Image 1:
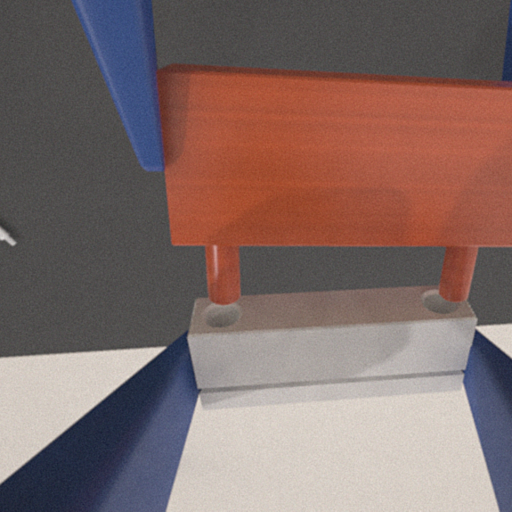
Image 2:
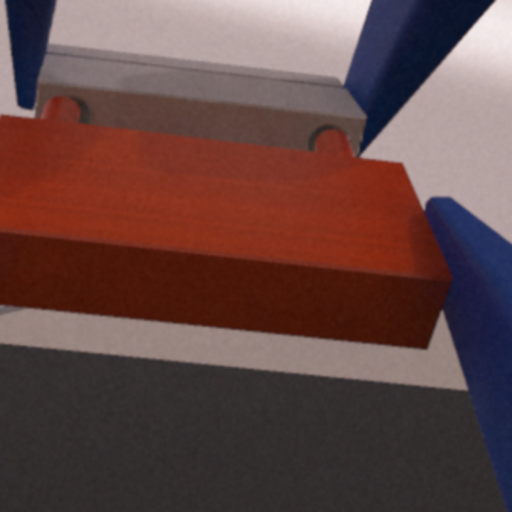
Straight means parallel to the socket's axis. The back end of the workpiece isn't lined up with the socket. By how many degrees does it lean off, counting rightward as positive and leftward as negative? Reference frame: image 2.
-6°

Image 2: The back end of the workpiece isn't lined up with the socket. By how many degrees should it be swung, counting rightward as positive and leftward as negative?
+6°

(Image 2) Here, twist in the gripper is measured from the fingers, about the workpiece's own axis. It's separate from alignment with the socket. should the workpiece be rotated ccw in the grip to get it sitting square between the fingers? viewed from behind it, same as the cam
yes

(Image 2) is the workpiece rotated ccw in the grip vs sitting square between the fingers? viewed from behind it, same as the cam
no

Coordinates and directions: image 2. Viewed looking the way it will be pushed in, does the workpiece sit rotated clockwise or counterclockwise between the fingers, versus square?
clockwise

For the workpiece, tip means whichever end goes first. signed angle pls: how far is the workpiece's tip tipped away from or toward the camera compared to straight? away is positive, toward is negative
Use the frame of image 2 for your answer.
-5°

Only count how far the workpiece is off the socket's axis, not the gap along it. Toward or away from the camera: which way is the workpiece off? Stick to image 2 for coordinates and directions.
Toward the camera

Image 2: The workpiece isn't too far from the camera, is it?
No, it isn't.
